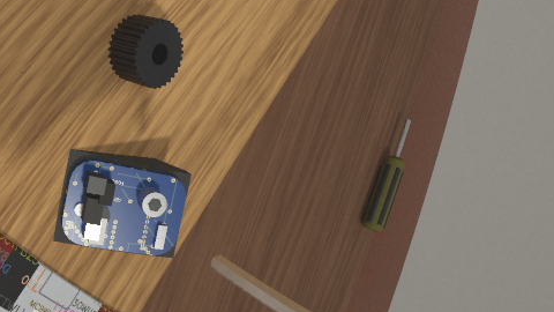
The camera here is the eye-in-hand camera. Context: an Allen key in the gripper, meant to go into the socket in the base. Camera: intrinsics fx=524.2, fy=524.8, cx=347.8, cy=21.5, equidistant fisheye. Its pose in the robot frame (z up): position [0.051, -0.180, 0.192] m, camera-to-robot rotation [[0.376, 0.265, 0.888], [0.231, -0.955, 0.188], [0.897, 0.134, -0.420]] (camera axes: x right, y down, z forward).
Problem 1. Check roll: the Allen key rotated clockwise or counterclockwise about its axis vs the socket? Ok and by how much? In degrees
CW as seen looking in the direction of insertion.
21° counterclockwise
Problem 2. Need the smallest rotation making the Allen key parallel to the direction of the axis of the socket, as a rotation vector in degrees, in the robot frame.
[3, -3, 1]
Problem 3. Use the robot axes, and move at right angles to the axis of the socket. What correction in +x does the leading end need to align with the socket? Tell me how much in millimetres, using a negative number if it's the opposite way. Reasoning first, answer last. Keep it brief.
Move right ≈ -6.2 mm, along [0.84, 0.29, 0.45]
Move down in the image ≈ -6.6 mm, along [0.26, -0.96, 0.14]
x: -6.2 × 0.84 + -6.6 × 0.26 = -6.9 mm
Final answer: -6.9
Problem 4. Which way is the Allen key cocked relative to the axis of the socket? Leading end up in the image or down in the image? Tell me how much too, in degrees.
2° down
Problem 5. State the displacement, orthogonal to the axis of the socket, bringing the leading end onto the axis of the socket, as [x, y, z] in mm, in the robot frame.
[-6.9, 4.5, -3.7]
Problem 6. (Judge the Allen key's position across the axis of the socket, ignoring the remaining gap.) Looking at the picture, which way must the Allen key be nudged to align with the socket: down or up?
Up
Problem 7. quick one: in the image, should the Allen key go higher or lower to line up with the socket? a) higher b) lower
a
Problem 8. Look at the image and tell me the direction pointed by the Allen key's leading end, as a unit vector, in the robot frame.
[0.43, -0.05, -0.90]
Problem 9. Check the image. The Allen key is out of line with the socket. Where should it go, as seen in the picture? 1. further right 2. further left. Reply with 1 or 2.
2
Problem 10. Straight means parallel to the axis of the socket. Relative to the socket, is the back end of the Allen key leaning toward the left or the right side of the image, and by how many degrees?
Toward the right side, 4 degrees
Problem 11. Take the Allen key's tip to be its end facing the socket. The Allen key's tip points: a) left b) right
a
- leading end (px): [217, 262]
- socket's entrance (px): [154, 204]
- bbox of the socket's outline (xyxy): [147, 198, 161, 211]
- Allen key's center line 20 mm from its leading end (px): [251, 285]
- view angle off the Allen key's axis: 34°
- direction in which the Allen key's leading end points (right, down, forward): [-0.66, 0.04, 0.75]
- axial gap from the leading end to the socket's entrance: 42.0 mm
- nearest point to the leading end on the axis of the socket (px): [196, 246]
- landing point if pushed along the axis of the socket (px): [171, 219]
